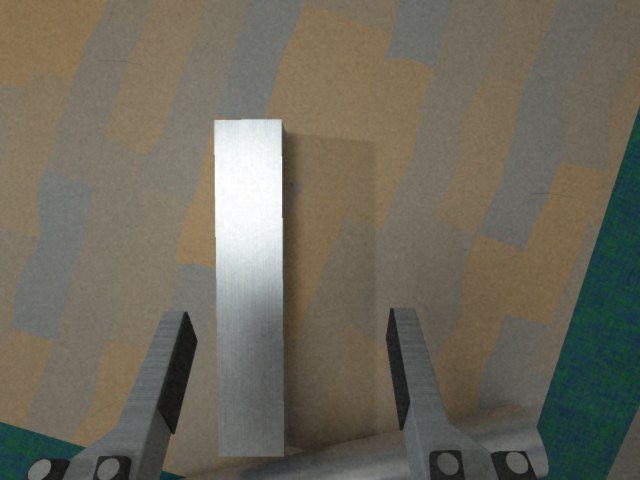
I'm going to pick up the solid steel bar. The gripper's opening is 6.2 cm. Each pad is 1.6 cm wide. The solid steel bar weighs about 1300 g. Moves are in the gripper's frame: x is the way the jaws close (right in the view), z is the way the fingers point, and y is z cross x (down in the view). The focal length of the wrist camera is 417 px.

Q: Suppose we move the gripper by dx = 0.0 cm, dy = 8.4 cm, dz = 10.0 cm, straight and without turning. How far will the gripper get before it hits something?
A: About 7.7 cm

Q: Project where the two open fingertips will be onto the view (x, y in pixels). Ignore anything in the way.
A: [256, 278] and [354, 276]

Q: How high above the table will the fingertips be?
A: -2.1 cm
